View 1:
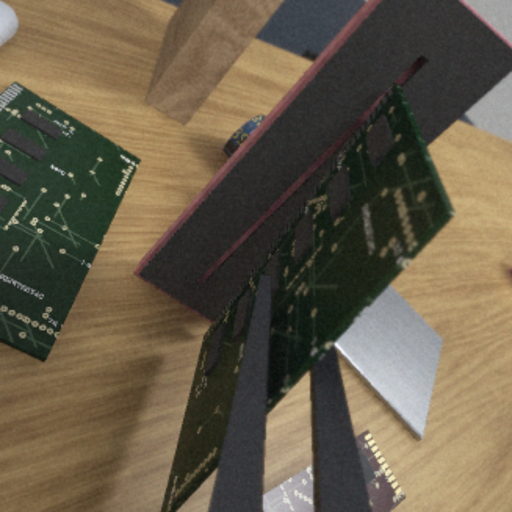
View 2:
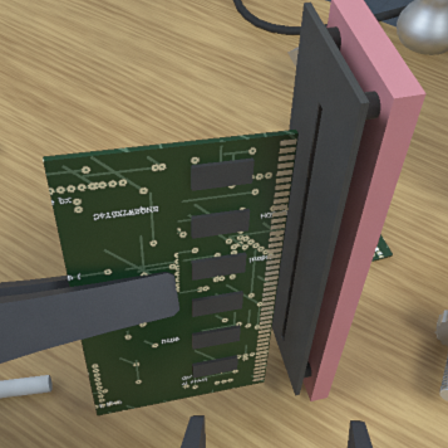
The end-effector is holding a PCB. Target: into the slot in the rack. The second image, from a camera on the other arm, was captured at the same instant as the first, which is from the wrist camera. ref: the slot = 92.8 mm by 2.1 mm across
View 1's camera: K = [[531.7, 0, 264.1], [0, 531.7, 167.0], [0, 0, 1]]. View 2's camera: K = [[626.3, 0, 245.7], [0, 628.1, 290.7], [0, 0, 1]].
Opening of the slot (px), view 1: x=293, y=189
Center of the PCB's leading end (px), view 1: x=287, y=227
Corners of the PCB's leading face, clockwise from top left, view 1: x=387, y=90, x=393, y=93, x=212, y=331, x=207, y=329
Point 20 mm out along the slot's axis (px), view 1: x=286, y=236
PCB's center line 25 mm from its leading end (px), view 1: x=283, y=292
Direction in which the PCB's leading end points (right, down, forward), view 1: [0.08, -0.46, 0.88]
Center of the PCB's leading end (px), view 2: x=277, y=280
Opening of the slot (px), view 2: x=297, y=248
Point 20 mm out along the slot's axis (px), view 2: x=224, y=262
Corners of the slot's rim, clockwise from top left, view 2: x=317, y=110, x=320, y=116, x=284, y=338, x=282, y=333
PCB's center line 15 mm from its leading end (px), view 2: x=223, y=289
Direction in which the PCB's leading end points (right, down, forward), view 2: [0.96, -0.16, 0.23]
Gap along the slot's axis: 6 mm
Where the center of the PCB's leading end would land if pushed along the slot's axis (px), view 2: x=299, y=276
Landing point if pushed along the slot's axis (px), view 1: x=289, y=214

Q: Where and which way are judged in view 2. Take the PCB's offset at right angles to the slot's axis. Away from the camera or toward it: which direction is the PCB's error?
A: Away from the camera.

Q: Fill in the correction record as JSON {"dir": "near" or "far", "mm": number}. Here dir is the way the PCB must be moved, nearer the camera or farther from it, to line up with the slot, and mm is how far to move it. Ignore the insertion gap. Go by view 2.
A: {"dir": "near", "mm": 3}

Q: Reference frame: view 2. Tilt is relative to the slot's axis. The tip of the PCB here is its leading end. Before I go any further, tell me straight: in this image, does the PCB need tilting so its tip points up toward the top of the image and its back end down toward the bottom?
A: Yes

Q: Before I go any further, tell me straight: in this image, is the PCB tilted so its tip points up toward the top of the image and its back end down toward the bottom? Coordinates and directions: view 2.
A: No

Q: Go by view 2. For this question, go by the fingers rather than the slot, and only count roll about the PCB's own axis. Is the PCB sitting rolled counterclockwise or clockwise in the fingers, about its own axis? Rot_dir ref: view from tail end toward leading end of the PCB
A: Clockwise

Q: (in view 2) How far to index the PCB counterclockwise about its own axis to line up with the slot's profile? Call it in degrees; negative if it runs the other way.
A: -7

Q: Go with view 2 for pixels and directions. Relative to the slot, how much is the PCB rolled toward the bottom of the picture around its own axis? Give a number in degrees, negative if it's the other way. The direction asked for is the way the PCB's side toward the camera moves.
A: -7

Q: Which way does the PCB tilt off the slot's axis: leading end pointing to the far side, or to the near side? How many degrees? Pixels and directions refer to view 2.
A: 3 degrees to the far side

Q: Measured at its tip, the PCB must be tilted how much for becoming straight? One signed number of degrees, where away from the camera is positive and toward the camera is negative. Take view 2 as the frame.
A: -3°
